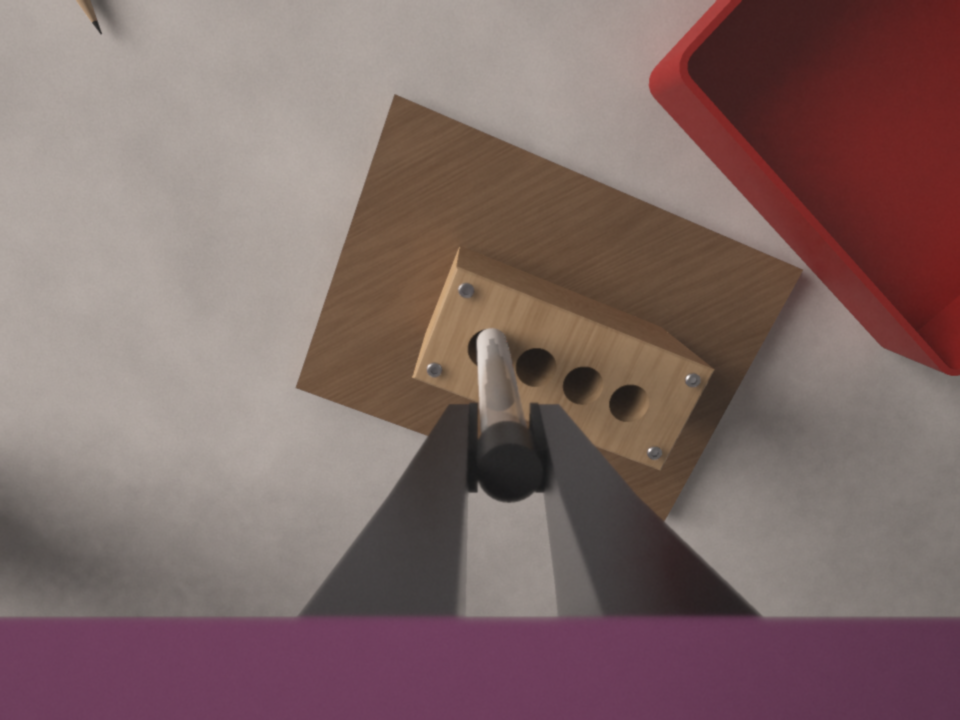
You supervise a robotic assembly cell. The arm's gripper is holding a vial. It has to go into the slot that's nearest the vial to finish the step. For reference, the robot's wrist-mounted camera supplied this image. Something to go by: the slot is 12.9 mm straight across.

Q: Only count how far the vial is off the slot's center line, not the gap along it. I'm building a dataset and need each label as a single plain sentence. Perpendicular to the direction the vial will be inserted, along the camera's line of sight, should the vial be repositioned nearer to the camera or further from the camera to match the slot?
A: It should be repositioned further from the camera.
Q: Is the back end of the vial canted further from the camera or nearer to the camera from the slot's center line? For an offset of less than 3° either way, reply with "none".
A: none
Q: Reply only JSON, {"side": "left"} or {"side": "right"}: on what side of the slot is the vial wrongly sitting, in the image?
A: {"side": "right"}
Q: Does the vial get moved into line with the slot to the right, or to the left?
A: left
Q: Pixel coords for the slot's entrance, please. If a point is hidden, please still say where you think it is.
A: (488, 349)
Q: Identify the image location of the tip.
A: (491, 342)
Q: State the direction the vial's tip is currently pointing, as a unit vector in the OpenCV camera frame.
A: [-0.02, -0.28, 0.96]
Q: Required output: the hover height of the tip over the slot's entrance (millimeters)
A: 0.2 mm
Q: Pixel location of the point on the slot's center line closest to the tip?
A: (488, 349)
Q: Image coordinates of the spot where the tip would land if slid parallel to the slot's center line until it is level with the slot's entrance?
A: (491, 341)
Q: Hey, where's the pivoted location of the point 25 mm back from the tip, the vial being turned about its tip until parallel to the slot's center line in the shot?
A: (494, 366)
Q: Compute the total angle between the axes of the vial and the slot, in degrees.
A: 0°
